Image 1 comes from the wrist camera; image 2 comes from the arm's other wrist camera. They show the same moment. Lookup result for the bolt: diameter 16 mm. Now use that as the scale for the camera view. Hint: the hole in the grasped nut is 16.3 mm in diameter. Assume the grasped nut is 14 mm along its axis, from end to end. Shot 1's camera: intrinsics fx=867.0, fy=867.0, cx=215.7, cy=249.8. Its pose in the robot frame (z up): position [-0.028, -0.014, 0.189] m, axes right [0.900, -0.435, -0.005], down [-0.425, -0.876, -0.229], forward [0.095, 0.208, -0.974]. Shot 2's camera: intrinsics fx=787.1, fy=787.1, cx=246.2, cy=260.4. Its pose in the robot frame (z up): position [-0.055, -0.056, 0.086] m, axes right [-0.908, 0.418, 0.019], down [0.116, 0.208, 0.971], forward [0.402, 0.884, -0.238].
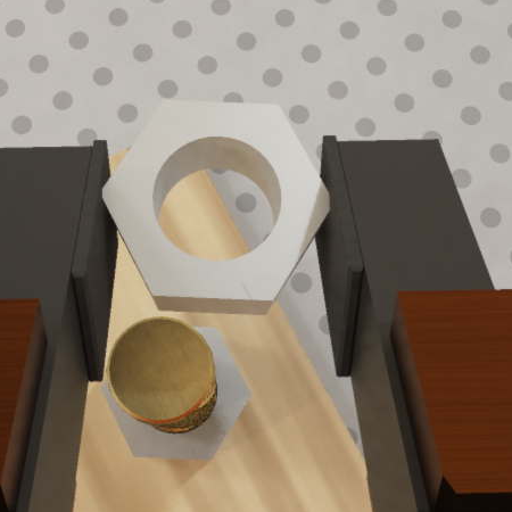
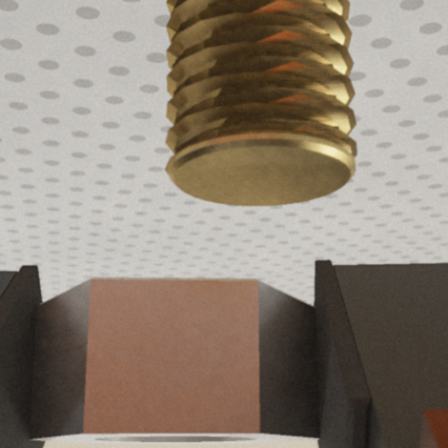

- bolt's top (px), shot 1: [159, 368]
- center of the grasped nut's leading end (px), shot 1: [216, 223]
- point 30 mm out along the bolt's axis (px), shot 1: [140, 342]
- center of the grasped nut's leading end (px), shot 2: [178, 305]
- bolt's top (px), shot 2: [262, 179]
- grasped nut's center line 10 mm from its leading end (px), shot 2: [176, 402]
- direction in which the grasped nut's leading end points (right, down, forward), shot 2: [-0.01, -0.97, 0.26]
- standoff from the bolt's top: 6.7 mm
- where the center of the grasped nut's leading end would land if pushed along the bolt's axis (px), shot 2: [178, 243]
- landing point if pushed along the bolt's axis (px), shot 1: [216, 235]

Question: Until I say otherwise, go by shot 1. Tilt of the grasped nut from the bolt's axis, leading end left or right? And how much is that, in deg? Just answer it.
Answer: left, 1°

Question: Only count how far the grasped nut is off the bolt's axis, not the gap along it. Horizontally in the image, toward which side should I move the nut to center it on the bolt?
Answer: The left.

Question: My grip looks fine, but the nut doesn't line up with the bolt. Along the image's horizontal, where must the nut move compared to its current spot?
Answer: To the left of it.

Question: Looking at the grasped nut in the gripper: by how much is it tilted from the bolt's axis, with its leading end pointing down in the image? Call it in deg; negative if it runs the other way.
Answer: -1

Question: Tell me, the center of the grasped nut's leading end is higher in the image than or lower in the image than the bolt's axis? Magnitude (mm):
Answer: higher, 19.8 mm

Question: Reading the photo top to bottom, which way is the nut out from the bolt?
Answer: Toward the top

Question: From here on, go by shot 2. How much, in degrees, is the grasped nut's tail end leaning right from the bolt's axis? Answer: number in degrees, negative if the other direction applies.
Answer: -1
